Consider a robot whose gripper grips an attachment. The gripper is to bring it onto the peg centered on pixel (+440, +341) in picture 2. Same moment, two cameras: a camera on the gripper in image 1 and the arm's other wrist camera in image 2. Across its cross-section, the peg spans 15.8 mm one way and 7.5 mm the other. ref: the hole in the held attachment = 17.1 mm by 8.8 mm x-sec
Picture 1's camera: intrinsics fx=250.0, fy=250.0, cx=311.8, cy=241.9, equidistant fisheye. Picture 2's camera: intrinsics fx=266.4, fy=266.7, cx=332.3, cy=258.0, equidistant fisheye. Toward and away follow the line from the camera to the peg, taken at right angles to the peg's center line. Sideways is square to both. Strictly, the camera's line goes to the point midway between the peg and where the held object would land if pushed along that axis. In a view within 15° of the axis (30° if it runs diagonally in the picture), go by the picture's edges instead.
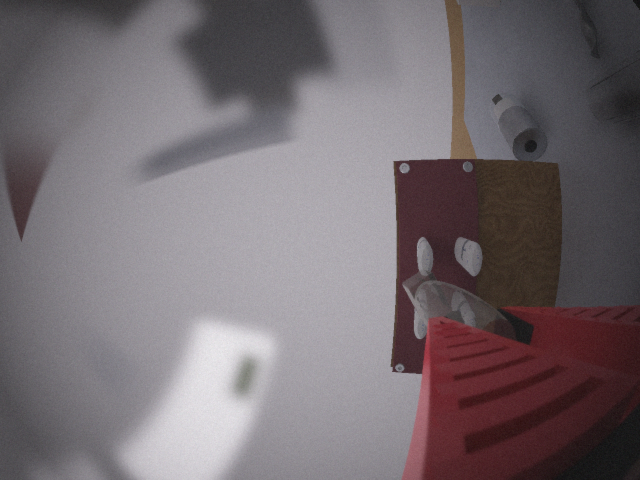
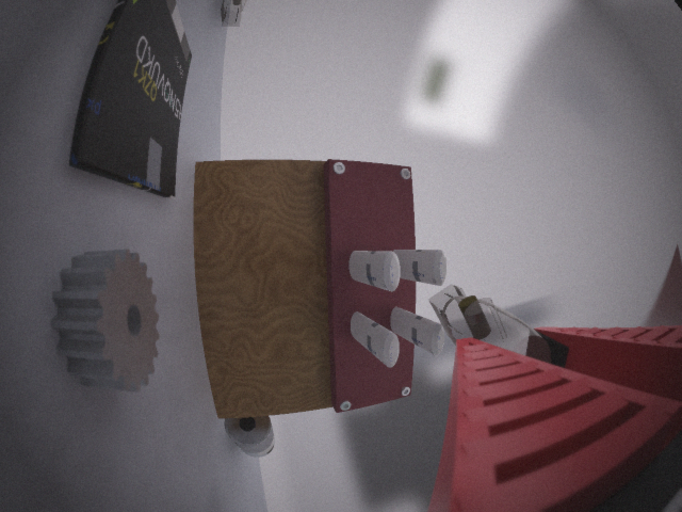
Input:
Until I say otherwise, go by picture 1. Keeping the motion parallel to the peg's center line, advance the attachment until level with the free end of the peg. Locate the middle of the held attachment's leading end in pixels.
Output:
[422, 291]
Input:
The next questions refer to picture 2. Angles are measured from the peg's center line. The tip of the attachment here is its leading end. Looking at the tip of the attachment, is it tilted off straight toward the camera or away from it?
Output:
Away
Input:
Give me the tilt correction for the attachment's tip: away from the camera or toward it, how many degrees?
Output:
Toward the camera, 17°
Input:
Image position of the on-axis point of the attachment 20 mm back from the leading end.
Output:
[469, 324]
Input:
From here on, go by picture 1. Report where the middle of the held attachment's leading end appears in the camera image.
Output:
[422, 294]
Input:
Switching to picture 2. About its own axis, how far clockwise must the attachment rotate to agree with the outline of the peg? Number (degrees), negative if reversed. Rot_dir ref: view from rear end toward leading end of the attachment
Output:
+30
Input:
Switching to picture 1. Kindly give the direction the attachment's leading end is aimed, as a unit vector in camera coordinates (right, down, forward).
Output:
[0.06, -0.06, 1.00]
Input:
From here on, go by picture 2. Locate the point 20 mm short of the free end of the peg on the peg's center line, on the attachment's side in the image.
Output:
[470, 355]
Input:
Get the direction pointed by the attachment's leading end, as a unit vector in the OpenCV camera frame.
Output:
[0.06, -0.06, 1.00]
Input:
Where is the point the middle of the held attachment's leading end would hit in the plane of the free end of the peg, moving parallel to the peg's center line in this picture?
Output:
[444, 308]
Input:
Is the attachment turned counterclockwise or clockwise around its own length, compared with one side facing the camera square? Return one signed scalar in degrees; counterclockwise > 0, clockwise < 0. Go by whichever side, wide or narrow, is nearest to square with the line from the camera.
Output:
-24
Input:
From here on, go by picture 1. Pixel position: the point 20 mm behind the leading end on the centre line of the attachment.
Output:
[440, 307]
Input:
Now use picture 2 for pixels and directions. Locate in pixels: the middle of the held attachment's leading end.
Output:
[450, 310]
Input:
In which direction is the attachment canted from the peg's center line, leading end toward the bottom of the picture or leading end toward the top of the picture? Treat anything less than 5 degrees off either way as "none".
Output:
Up
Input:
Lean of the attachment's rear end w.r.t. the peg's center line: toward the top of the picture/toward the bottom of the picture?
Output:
Down
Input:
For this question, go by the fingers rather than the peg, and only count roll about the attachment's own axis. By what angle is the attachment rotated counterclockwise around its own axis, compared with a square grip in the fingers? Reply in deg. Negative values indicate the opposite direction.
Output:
+30
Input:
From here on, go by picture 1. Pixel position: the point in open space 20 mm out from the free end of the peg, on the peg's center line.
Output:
[427, 268]
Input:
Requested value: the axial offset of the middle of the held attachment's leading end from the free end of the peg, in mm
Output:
4.4
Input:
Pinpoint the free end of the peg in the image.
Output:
[425, 260]
